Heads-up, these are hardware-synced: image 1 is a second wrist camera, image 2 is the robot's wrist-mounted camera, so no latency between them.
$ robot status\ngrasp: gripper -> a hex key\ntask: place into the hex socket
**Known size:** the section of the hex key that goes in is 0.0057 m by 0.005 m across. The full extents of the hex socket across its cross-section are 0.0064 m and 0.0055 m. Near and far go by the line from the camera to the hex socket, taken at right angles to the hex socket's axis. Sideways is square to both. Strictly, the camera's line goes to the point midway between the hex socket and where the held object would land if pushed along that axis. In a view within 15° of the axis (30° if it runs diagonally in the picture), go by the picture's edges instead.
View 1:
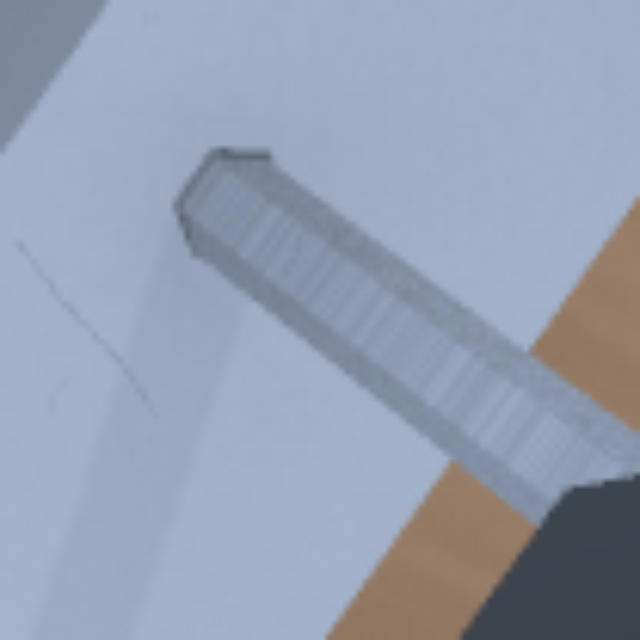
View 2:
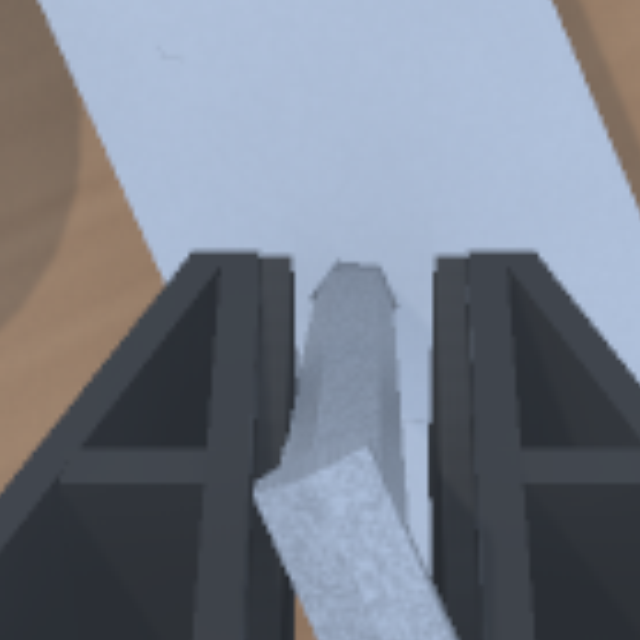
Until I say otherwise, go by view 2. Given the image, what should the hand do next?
It's lined up and straight, so push it straight in.
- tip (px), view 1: [230, 205]
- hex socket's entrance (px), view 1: [231, 203]
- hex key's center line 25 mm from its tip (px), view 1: [508, 420]
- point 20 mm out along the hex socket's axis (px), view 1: [447, 369]
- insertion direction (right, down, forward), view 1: [-0.60, -0.46, 0.66]
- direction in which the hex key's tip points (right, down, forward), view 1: [-0.60, -0.46, 0.65]
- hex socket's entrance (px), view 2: [354, 301]
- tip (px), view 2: [353, 304]
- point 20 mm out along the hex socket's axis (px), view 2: [350, 339]
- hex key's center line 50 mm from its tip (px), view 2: [346, 420]
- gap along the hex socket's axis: 0.2 mm
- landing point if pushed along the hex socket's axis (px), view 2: [353, 303]
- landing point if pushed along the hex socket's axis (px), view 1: [228, 204]
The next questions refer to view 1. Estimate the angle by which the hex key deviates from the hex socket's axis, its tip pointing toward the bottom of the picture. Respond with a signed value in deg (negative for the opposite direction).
0.0
